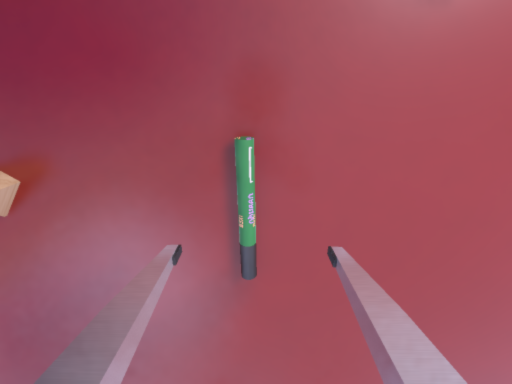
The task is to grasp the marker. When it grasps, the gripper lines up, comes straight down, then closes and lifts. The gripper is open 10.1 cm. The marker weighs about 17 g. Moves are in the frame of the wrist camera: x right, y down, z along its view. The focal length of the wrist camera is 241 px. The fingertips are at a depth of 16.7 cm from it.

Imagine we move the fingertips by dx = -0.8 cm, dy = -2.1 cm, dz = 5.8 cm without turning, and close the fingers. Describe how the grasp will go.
It's held firmly, and lifts cleanly.

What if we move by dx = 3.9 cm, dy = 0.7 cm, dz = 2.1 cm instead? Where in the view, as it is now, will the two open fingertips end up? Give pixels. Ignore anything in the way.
[240, 250] and [369, 251]

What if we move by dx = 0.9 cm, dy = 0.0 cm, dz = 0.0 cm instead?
[195, 247] and [340, 249]

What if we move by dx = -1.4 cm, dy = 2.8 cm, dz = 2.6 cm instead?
[174, 275] and [299, 276]

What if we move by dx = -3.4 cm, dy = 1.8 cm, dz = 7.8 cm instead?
[172, 247] and [271, 248]
